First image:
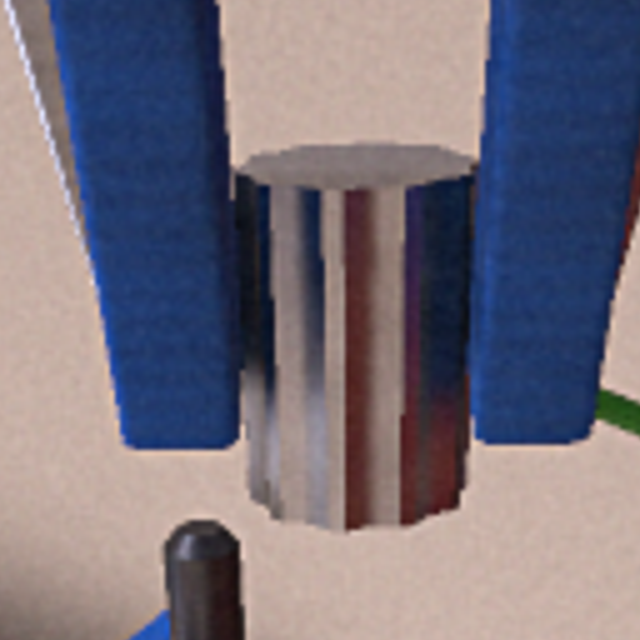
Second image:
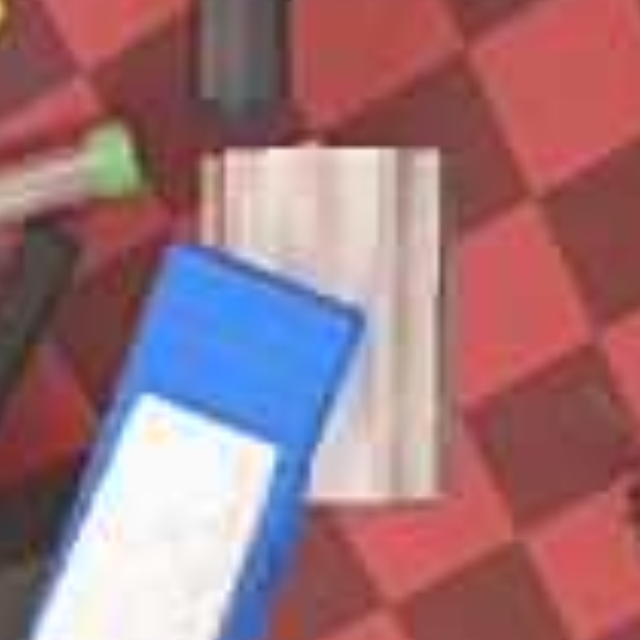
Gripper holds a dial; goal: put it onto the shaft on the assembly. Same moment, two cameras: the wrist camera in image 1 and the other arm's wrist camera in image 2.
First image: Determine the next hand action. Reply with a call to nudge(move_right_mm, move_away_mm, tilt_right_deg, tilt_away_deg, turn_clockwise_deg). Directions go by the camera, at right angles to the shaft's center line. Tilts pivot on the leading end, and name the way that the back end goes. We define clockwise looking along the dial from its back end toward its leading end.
nudge(-10.7, -3.5, 0, 0, 0)
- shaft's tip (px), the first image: [199, 527]
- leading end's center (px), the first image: [358, 490]
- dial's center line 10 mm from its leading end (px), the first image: [357, 330]
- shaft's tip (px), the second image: [240, 124]
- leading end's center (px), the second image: [329, 160]
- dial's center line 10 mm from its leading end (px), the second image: [327, 337]
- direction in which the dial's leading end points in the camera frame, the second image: [0.00, -0.98, -0.20]
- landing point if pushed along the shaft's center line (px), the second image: [329, 145]
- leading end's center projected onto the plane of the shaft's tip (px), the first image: [358, 502]
